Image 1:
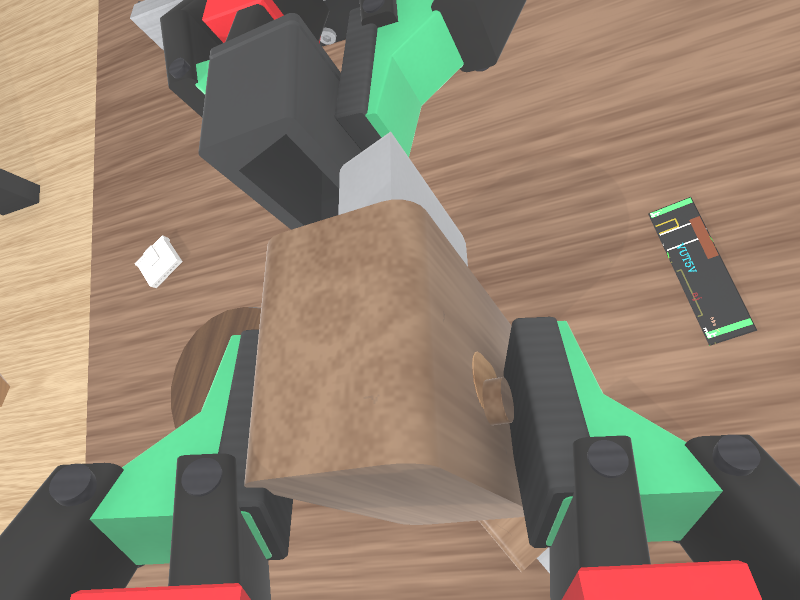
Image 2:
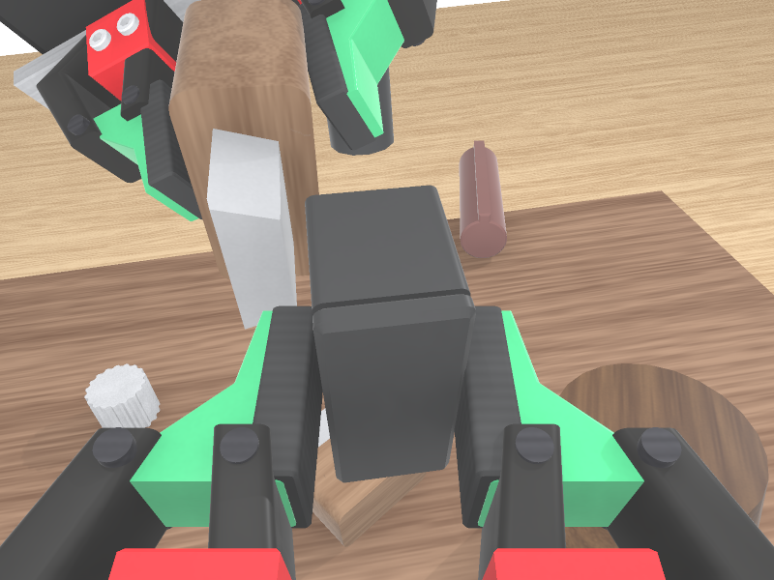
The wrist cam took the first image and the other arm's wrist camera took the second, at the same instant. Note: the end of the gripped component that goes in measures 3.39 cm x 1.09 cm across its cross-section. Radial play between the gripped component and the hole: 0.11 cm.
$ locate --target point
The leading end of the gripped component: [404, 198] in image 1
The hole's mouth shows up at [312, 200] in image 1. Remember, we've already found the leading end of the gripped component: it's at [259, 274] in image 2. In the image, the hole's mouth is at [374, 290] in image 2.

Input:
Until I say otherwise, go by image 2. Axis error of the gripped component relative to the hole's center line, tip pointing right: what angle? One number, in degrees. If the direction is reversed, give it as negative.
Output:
0.2

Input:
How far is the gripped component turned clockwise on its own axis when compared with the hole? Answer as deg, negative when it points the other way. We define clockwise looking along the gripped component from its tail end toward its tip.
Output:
-0.9

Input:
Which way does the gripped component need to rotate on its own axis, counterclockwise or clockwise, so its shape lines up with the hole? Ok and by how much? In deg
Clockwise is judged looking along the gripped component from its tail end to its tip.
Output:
clockwise, 0.9 deg

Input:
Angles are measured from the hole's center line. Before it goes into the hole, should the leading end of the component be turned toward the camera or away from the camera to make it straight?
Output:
toward

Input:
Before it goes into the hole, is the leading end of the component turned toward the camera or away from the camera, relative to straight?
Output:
away

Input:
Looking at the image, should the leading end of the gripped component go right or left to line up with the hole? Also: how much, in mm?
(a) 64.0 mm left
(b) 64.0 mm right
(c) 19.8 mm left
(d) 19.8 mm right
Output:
d
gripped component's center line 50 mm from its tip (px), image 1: [413, 486]
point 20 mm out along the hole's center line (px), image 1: [310, 292]
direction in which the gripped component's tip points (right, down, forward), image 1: [-0.02, -0.89, 0.46]
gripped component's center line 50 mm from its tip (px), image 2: [259, 111]
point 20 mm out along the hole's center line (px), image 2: [361, 216]
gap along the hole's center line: 6.2 mm
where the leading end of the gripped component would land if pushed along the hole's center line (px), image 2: [258, 300]
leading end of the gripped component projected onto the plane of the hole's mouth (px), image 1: [402, 169]

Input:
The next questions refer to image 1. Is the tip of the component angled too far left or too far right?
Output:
Too far right

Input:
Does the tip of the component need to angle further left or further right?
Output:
Further left
